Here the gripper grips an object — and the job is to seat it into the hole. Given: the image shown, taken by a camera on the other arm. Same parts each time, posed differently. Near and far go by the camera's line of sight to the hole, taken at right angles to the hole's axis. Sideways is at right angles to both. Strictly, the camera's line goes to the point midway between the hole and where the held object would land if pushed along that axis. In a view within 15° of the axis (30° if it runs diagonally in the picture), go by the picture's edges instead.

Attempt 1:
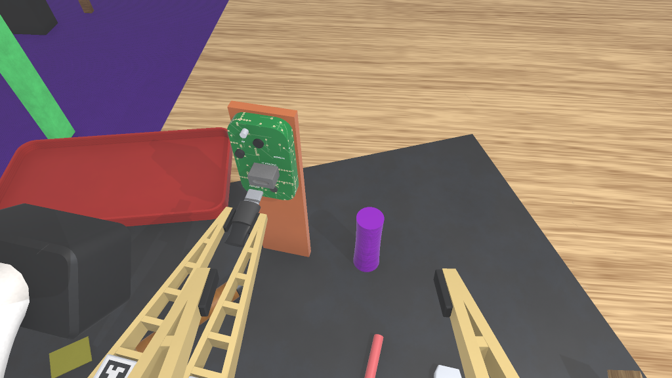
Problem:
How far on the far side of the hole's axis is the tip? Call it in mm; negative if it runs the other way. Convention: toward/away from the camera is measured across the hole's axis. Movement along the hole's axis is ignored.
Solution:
-3
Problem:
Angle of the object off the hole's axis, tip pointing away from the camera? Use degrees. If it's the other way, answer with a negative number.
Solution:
-4
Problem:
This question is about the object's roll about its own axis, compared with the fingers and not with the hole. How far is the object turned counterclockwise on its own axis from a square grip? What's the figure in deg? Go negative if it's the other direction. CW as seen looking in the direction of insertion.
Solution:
-1
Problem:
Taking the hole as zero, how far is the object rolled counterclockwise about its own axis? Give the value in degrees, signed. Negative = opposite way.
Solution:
-1
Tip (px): [256, 191]
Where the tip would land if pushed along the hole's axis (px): [261, 180]
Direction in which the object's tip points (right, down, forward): [0.22, -0.80, 0.56]

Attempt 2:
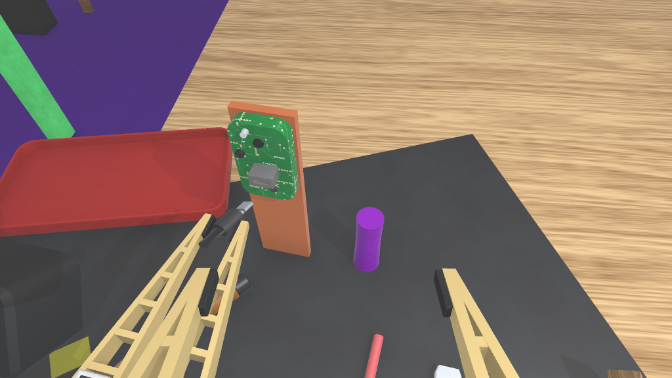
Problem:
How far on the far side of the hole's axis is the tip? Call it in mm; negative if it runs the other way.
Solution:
0
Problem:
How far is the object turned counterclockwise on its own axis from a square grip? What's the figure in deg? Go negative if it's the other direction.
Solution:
31
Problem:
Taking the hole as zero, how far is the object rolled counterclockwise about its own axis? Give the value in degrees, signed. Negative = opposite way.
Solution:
31
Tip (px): [248, 203]
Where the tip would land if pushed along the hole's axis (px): [258, 181]
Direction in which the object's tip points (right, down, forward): [0.54, -0.60, 0.59]

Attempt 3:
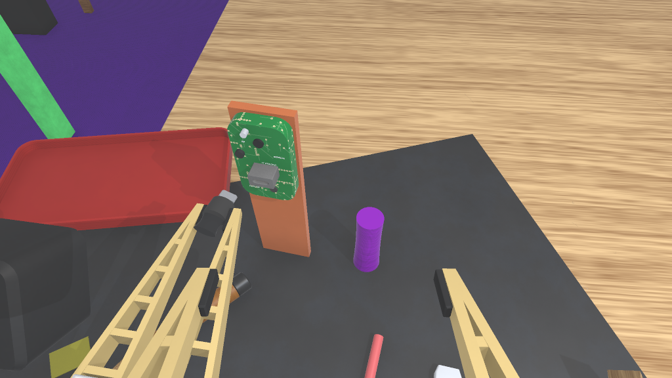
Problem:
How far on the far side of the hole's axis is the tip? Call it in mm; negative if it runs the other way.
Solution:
-6
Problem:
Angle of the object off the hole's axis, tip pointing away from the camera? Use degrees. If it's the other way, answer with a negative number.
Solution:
20
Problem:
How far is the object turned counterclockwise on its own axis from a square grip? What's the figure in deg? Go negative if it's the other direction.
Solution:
-21
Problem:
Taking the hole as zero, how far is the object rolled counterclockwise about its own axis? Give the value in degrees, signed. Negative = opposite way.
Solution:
-22
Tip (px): [229, 194]
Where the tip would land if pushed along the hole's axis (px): [243, 168]
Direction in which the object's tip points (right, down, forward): [0.12, -0.50, 0.86]

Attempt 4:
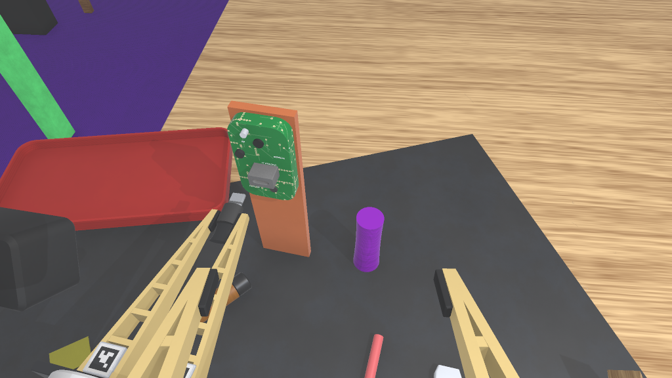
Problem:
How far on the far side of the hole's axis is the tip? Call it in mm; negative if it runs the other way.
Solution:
25
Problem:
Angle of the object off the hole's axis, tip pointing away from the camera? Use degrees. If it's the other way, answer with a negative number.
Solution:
0
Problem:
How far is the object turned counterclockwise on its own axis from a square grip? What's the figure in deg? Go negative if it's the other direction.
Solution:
-4
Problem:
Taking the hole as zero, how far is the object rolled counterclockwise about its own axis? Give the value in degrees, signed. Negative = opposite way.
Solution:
3
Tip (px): [239, 194]
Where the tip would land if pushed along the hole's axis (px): [239, 194]
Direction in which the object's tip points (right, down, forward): [0.20, -0.76, 0.61]

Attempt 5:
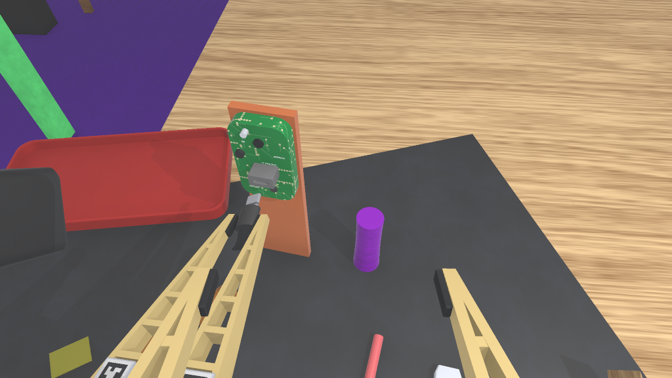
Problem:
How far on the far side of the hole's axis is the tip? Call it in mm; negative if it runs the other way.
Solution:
0
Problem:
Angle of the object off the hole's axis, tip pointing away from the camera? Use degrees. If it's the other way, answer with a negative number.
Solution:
3
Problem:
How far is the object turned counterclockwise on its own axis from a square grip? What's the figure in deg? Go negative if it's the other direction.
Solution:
14
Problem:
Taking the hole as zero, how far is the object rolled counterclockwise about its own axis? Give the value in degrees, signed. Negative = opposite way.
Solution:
28
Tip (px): [254, 195]
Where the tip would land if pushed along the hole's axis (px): [260, 182]
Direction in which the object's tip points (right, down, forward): [0.09, -0.76, 0.64]
